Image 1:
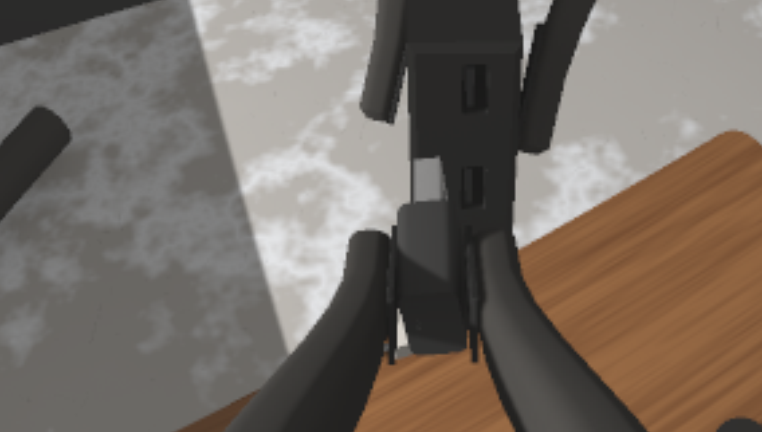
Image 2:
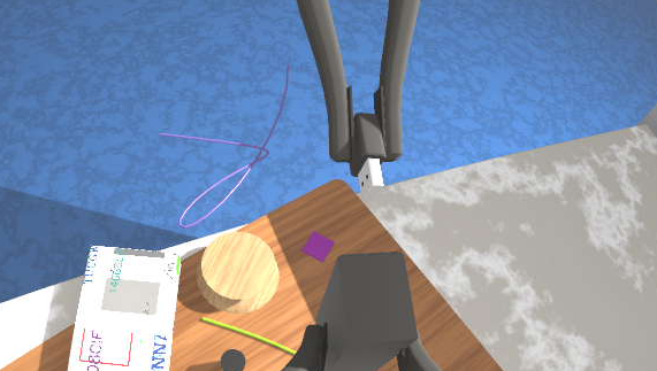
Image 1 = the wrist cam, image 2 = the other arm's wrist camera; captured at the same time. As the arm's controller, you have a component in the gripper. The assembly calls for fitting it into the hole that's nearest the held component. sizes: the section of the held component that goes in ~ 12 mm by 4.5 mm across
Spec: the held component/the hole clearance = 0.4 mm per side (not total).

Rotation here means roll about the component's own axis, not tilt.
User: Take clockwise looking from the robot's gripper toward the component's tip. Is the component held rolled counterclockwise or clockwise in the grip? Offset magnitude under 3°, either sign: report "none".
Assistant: Counterclockwise
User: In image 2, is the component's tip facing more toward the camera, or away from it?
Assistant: Toward
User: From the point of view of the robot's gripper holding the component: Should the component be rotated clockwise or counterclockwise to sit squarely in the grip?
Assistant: Clockwise
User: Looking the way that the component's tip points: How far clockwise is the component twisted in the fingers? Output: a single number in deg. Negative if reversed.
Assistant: -7.7
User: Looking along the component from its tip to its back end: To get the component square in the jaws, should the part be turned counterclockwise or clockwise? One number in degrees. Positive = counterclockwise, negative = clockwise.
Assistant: +7.7
